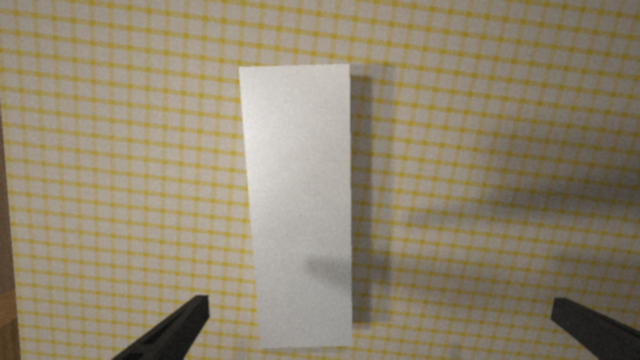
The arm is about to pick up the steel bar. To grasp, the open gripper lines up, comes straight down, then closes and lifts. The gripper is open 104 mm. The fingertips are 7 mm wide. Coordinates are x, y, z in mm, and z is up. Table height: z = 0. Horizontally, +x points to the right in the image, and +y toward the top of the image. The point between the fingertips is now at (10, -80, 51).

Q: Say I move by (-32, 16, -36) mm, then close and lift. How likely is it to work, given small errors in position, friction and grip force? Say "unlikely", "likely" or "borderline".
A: borderline

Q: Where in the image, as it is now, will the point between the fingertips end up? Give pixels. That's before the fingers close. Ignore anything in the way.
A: (290, 218)

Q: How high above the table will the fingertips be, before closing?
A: 15 mm

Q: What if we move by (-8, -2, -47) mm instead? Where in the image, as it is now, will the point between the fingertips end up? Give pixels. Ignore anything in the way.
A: (341, 247)
